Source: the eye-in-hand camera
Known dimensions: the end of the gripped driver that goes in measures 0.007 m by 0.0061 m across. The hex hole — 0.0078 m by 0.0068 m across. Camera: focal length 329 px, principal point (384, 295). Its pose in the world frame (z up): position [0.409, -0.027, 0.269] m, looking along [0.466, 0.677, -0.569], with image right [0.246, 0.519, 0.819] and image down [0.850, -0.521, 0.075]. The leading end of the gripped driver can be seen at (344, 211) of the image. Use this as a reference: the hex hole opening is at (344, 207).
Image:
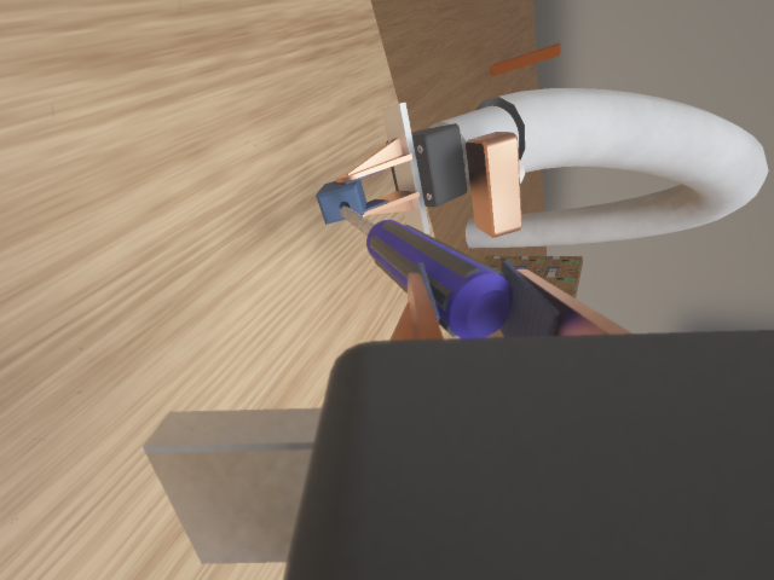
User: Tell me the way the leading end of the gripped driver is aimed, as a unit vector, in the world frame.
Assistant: [-0.02, 0.60, -0.80]

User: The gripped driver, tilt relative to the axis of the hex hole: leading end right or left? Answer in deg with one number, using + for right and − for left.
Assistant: -19.3

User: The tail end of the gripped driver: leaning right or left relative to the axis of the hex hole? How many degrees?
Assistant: right, 19.3°

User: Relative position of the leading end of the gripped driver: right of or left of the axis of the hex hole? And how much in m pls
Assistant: right, 0.0016 m

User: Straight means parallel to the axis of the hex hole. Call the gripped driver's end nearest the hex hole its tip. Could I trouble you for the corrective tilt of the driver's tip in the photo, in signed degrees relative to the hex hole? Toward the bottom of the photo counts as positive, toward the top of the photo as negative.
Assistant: -3.8°

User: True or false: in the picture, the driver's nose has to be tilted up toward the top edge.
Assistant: True

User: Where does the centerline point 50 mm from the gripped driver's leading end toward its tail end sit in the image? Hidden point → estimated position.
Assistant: (369, 228)

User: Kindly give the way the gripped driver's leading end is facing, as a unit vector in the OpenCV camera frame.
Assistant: [-0.34, -0.39, 0.85]

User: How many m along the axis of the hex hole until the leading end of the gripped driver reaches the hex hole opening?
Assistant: Can't tell exactly when looking along the axis: roughly 0.0040 to 0.0280 m. A look from the side would help.

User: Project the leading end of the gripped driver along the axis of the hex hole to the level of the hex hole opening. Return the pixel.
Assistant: (346, 206)

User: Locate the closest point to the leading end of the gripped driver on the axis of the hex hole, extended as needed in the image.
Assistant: (342, 212)

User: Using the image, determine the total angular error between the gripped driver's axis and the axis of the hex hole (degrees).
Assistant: 19.7°
